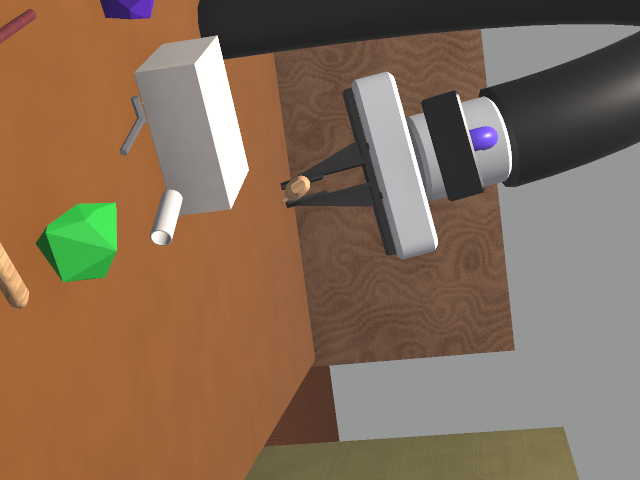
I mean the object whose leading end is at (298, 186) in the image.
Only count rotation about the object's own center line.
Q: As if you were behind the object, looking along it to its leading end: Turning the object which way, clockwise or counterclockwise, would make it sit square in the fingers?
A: Counterclockwise
